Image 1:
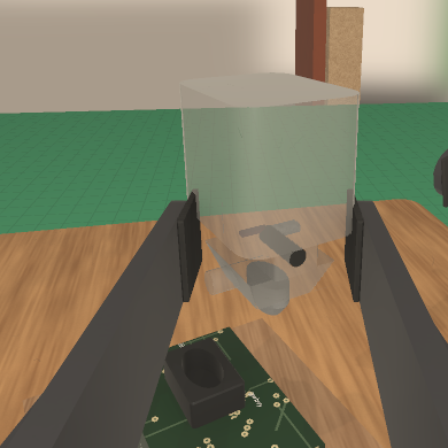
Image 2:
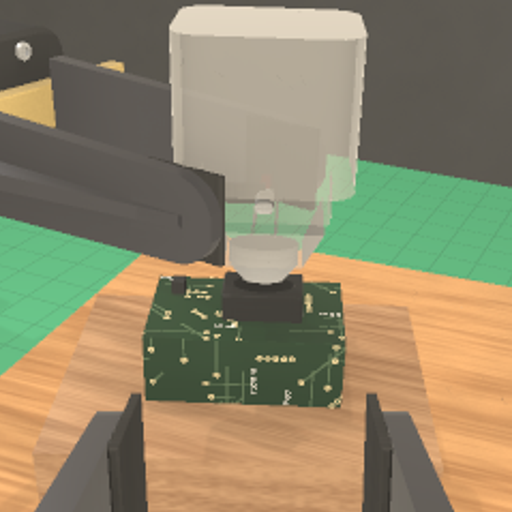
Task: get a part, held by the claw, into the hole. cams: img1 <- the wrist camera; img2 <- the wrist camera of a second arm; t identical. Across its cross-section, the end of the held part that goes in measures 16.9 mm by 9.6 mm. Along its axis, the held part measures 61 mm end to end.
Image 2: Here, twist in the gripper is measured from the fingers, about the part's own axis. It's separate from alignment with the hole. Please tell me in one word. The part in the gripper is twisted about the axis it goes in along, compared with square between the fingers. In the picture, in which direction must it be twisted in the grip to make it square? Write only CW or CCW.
CW
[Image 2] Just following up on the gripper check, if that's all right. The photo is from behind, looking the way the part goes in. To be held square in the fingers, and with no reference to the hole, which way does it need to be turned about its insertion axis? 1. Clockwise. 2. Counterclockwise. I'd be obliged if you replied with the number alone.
1
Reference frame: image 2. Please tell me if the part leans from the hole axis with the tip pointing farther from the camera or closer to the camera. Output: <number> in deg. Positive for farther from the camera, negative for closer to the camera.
0
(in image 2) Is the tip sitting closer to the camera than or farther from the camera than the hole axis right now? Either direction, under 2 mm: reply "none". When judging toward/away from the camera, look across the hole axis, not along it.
closer
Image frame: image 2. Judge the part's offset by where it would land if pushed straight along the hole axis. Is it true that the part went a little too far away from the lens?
No
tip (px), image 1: (267, 305)
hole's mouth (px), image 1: (202, 367)
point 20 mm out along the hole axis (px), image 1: (198, 302)
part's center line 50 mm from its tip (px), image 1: (265, 132)
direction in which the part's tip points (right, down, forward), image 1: [0.00, 0.94, 0.33]
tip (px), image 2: (263, 278)
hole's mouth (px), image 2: (263, 284)
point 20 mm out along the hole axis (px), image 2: (265, 216)
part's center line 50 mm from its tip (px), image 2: (268, 75)
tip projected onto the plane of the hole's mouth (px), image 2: (262, 319)
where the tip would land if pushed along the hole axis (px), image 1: (268, 341)
